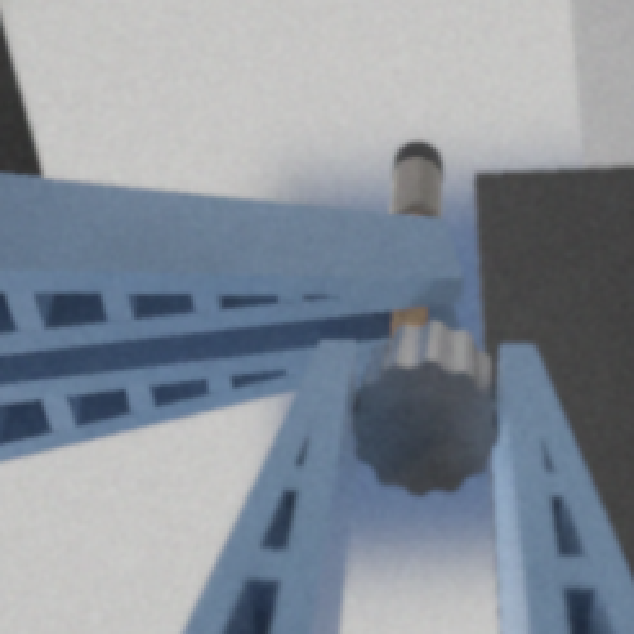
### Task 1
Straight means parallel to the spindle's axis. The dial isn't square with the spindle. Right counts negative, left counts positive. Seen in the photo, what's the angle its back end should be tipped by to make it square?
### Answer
-3°
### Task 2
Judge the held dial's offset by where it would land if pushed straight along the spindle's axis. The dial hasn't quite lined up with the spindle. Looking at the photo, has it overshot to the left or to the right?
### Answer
It has overshot to the right.
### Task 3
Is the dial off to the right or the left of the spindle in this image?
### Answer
The right
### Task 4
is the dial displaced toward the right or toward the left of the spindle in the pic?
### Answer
toward the right
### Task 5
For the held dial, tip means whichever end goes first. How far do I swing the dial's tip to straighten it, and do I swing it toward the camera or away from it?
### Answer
17°, toward the camera
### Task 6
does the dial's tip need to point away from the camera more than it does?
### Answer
no
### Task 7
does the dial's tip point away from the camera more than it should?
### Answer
yes
